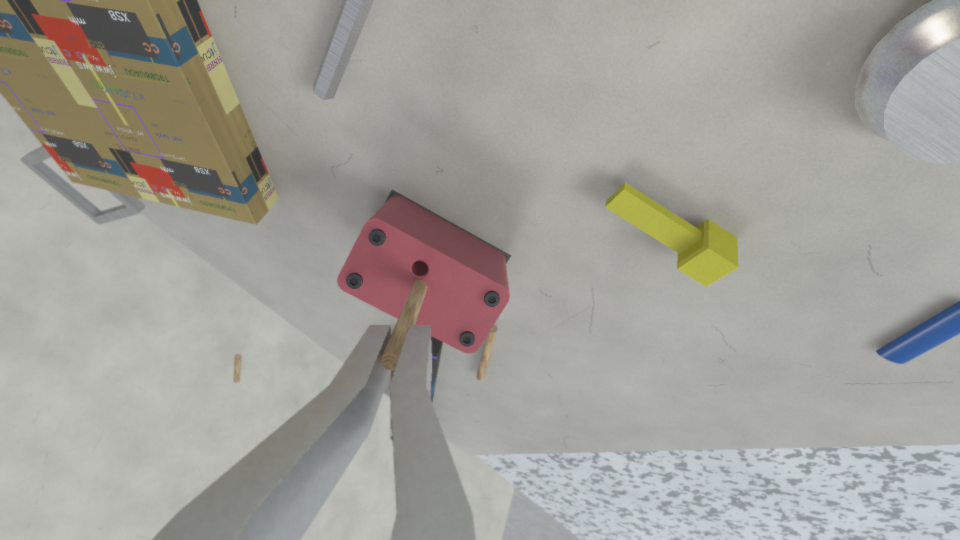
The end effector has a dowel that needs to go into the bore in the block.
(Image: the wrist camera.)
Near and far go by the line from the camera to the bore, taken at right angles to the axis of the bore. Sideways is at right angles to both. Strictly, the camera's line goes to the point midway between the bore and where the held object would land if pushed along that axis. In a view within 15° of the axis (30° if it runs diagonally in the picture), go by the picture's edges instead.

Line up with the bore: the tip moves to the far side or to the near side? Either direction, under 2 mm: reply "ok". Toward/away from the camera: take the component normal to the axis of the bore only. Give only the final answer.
near side
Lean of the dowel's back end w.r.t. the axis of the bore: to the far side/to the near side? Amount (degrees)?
near side, 1°
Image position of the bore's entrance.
[419, 268]
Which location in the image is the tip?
[419, 286]
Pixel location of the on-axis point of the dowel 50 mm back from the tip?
[393, 355]
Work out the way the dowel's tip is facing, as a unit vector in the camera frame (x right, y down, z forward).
[0.00, -0.29, 0.96]
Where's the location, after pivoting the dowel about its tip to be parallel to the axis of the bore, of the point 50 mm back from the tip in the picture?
[393, 360]
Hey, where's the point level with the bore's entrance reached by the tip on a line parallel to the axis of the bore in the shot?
[420, 285]
